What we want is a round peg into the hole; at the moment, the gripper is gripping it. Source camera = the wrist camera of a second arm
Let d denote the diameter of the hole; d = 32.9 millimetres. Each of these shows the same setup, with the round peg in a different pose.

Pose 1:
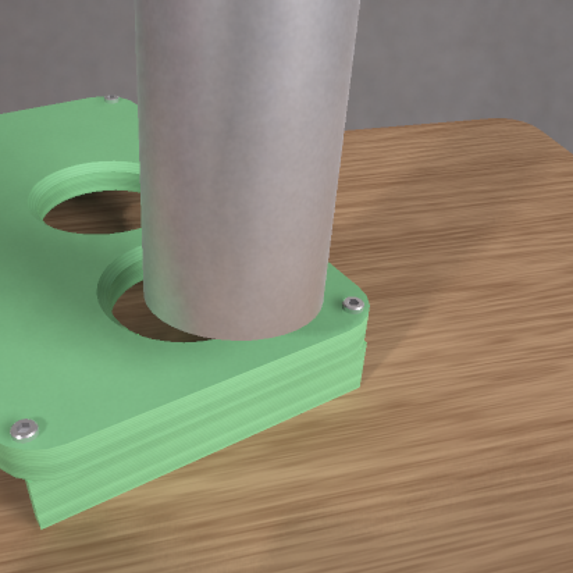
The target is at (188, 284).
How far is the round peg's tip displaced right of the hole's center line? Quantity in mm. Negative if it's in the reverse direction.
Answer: 8.8
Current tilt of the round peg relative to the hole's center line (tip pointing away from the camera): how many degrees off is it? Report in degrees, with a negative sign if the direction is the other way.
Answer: -7
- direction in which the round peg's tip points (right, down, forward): [-0.07, 0.84, 0.54]

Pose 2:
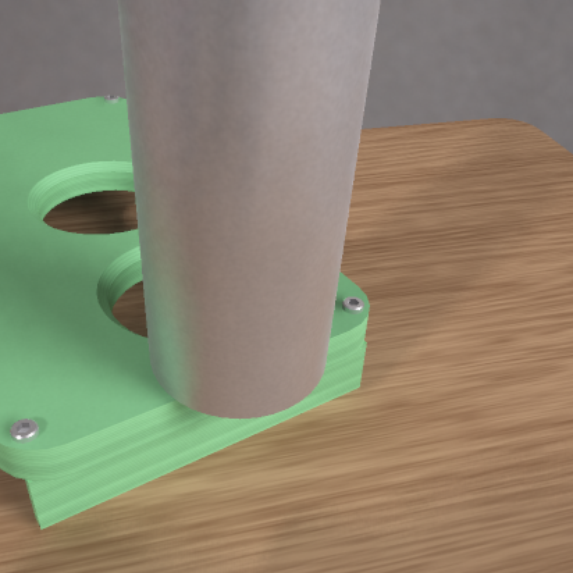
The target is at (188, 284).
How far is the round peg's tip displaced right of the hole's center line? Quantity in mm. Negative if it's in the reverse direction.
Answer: 9.5
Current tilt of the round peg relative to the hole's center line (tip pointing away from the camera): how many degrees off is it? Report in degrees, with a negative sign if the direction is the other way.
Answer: 4
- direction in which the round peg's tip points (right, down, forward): [-0.05, 0.73, 0.68]

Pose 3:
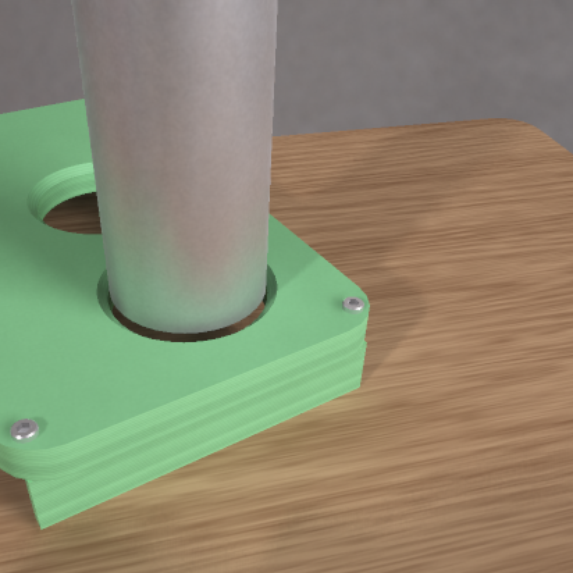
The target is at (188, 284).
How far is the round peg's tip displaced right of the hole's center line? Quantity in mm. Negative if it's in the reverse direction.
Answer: 0.1
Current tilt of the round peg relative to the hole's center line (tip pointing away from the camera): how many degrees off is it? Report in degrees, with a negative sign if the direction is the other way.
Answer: 0
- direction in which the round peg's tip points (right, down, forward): [-0.04, 0.77, 0.63]

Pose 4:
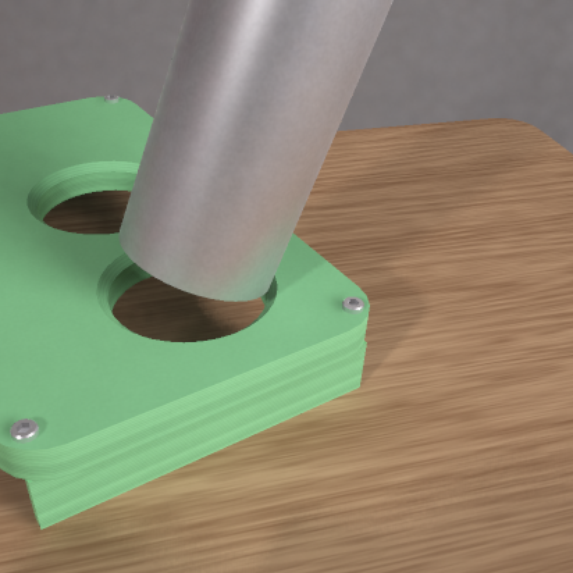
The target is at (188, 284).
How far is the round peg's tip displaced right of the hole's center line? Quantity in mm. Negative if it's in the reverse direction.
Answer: 1.9
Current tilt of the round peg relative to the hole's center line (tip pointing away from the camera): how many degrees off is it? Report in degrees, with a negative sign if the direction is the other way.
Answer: -7
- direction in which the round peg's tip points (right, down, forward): [-0.36, 0.81, 0.47]

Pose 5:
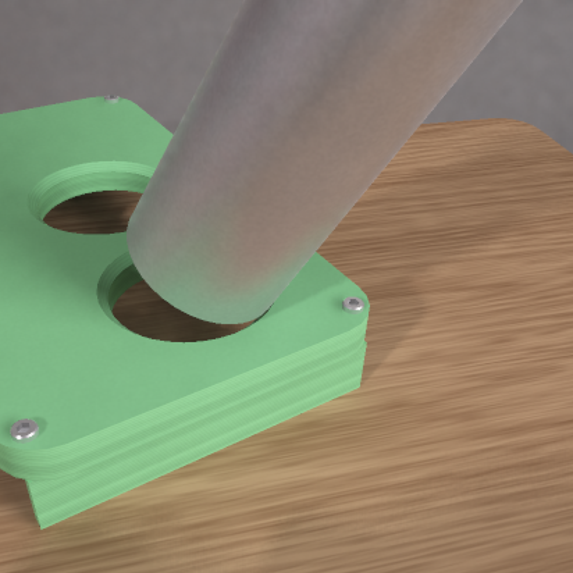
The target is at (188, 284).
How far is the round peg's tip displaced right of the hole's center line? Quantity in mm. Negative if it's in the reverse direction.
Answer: 3.6
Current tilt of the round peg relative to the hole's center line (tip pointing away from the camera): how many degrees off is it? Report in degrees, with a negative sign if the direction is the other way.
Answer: 14
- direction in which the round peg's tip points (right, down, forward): [-0.48, 0.55, 0.68]

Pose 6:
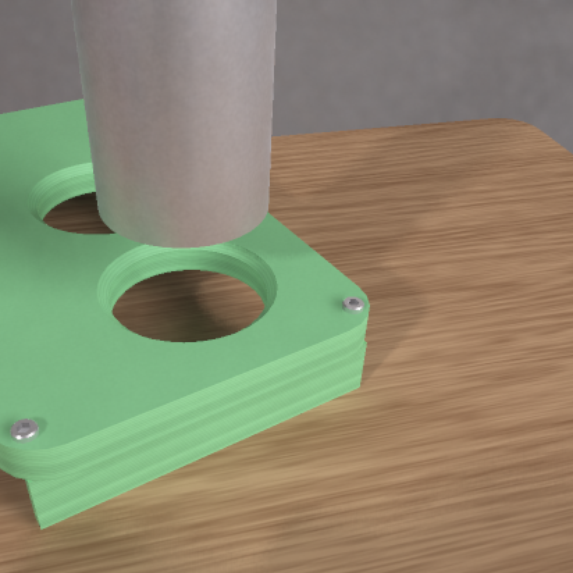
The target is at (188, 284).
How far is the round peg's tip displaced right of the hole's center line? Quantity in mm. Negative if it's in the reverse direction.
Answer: 0.0
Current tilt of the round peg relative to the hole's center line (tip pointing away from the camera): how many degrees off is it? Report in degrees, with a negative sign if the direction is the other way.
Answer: 0
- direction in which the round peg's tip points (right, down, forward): [-0.04, 0.77, 0.63]

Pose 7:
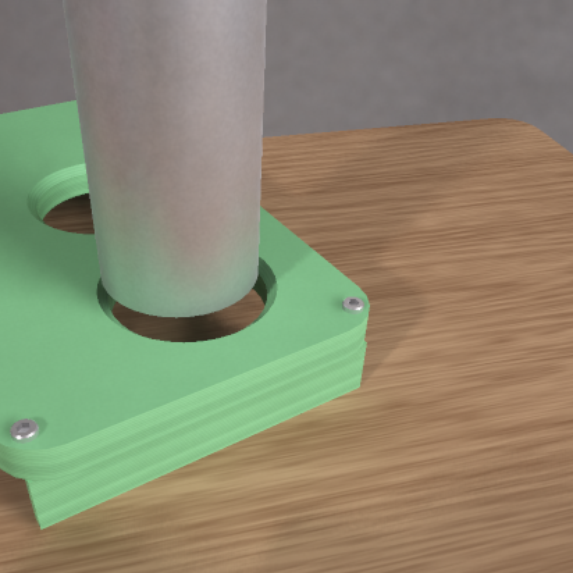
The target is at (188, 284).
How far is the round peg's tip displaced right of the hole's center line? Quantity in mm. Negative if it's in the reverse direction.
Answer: -1.4
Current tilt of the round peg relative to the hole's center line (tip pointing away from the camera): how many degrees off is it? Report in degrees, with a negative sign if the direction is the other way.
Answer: 0
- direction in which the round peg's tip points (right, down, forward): [-0.04, 0.77, 0.63]

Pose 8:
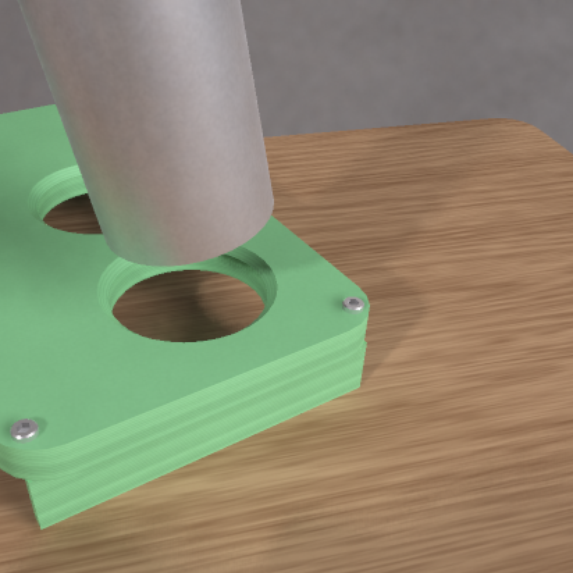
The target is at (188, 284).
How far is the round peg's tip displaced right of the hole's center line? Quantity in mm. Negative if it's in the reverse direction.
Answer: 0.7
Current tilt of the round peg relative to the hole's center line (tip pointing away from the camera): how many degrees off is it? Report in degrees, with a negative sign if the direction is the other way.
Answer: 1
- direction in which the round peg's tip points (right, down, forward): [0.15, 0.74, 0.66]
